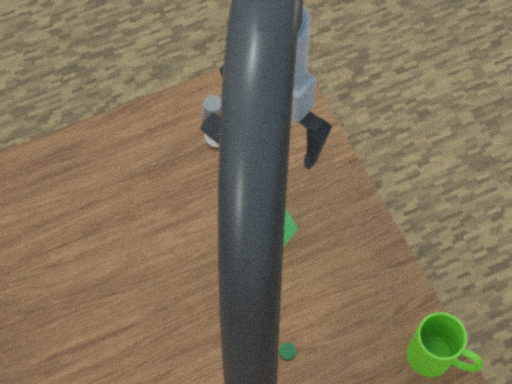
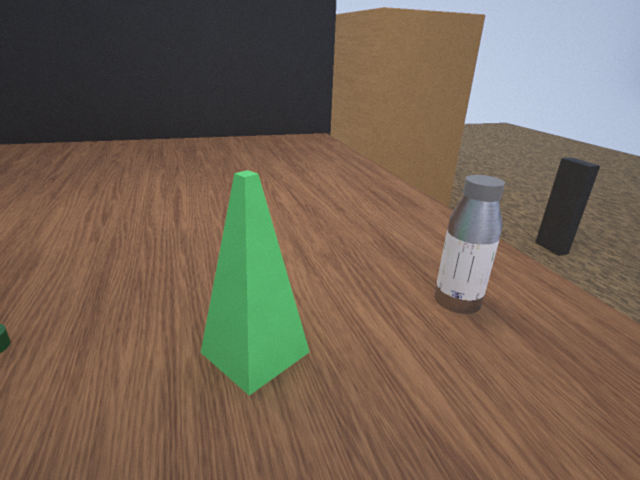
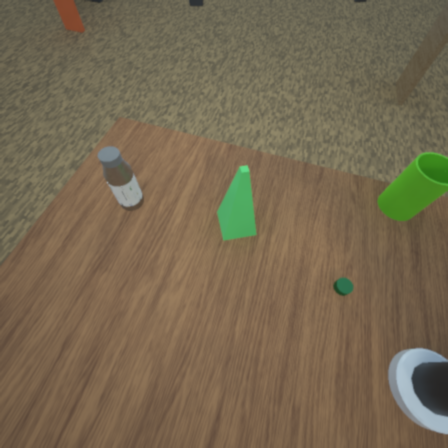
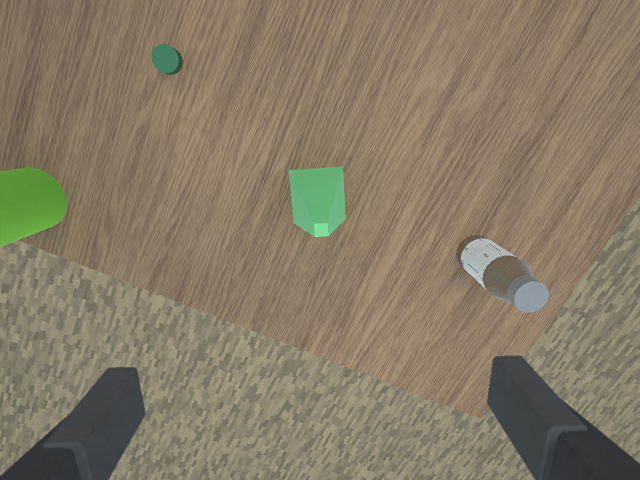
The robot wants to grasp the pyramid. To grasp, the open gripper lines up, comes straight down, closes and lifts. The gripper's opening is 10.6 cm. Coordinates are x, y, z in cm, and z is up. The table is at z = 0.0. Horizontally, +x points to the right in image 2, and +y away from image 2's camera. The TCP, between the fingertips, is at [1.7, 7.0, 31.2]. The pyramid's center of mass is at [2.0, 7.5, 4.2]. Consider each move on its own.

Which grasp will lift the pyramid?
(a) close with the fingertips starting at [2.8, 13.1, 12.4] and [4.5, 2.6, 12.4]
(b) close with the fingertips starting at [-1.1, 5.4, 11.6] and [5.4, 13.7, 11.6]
(b)
